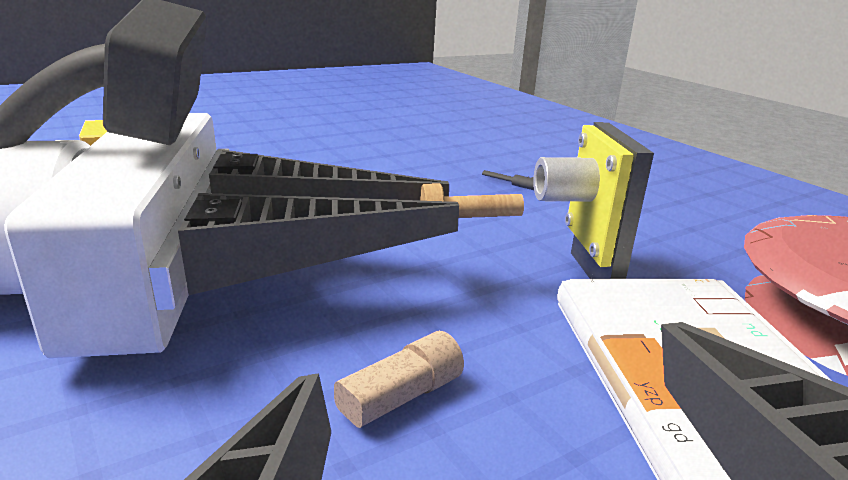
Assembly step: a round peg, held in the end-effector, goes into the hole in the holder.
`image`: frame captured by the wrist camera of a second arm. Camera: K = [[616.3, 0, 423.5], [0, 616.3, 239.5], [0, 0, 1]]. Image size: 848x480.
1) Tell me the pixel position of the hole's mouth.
(540, 179)

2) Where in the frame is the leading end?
(521, 204)

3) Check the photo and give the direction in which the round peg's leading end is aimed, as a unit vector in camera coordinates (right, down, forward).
[0.99, -0.04, 0.11]

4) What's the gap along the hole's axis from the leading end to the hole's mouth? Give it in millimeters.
10.6 mm

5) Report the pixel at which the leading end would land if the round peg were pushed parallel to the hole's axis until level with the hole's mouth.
(545, 204)

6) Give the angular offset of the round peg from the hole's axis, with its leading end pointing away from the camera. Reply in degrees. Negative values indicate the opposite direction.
-1

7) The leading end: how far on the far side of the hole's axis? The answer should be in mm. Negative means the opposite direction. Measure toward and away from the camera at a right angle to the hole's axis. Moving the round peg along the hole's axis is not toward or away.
-7.5

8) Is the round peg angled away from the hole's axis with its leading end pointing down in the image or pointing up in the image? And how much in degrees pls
Up, 2°
